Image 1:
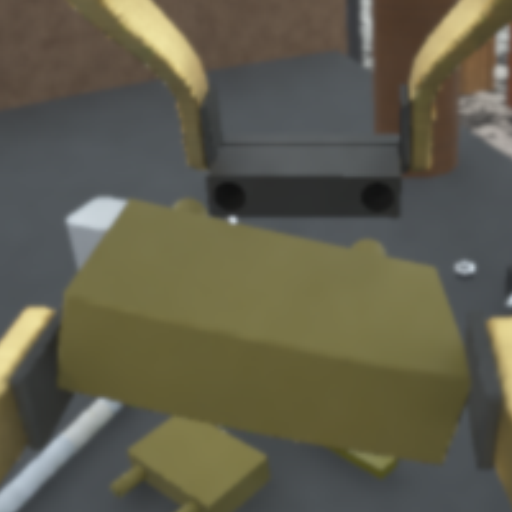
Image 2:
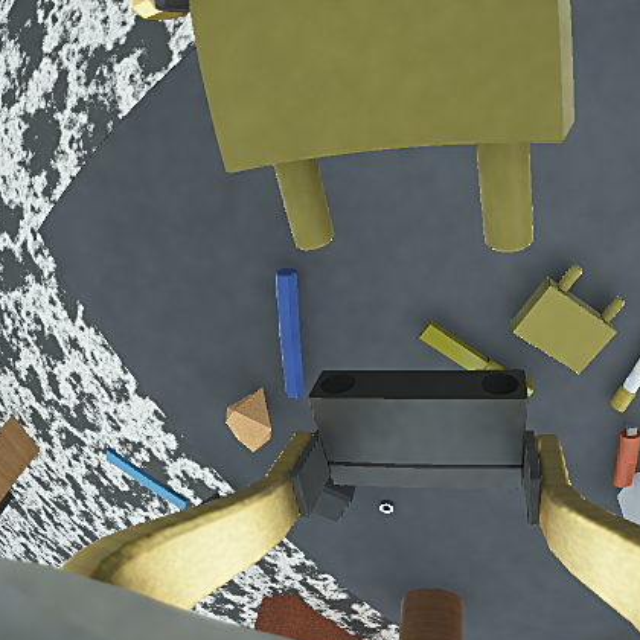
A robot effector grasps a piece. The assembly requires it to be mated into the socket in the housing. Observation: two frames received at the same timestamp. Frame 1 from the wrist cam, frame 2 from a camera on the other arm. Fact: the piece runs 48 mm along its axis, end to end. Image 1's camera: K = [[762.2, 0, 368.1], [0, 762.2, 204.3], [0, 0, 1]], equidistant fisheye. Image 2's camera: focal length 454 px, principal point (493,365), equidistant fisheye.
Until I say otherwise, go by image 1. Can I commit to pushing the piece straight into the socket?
Not yet. Swing the piece's rear end 2° left and 9° away from the camera, pivoting on its leading end. Roll it 15° counterclockwise, as seen from its rear end. Shift the piece 2.9 mm right and 6.8 mm away from the camera. Then push it straight in.

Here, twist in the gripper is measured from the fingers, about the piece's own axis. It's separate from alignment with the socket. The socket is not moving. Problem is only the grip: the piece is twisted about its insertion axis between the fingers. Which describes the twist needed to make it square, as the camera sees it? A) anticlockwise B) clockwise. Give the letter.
A

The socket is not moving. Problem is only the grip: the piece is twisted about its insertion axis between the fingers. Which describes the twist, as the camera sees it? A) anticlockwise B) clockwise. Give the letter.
B
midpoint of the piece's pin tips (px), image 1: (278,235)
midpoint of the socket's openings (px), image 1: (302,197)
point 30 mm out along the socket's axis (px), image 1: (287,274)
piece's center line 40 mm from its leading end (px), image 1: (264,355)
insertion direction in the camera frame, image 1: [0.01, -0.46, 0.89]
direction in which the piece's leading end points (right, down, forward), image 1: [-0.07, -0.32, 0.94]
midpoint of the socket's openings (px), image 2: (416,383)
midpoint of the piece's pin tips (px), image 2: (403,241)
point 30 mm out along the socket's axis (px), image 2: (403,223)
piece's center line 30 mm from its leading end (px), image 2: (368,28)
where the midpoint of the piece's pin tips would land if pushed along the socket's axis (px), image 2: (418,407)
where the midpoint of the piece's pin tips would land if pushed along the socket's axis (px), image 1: (295,164)

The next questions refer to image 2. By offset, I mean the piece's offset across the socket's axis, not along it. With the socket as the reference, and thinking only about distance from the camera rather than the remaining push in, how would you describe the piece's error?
Closer to the camera than the target

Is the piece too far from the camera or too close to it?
Too close to the camera, by 7.4 mm.
